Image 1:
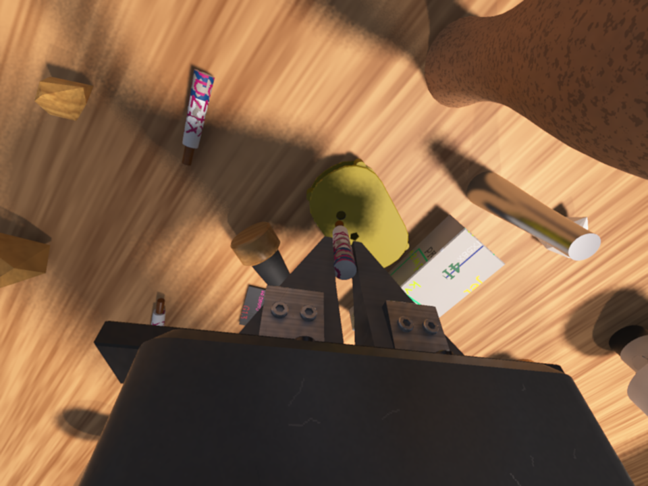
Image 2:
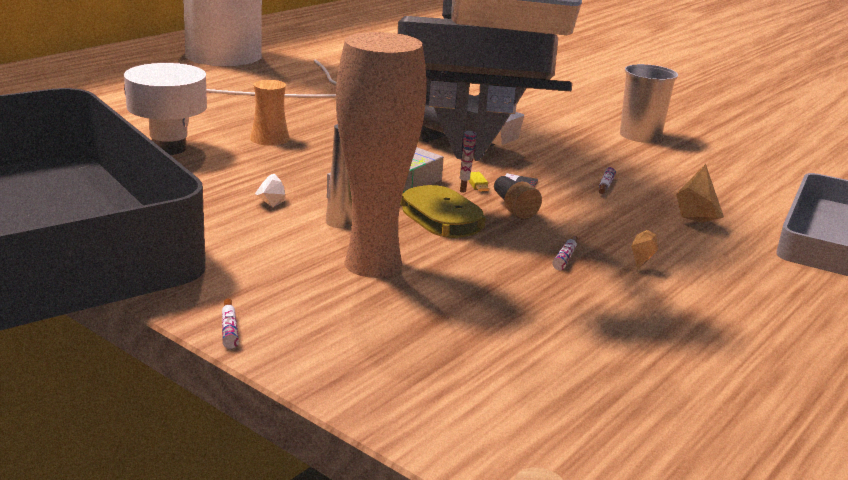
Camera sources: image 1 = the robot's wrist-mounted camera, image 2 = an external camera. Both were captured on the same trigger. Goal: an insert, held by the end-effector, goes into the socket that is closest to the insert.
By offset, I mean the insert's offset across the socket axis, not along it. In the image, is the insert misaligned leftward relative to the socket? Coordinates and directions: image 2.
No
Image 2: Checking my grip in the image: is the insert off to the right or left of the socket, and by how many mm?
Right, 2 mm
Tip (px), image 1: (339, 224)
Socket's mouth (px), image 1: (341, 215)
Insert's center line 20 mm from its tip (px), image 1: (341, 243)
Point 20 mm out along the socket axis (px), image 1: (345, 232)
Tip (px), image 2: (462, 191)
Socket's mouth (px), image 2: (458, 206)
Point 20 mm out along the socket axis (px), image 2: (461, 179)
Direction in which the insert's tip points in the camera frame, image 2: [-0.11, 0.89, 0.45]
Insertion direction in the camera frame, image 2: [-0.06, 0.90, 0.44]
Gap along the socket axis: 11 mm
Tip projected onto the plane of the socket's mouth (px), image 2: (461, 207)
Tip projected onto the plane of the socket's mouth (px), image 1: (337, 215)
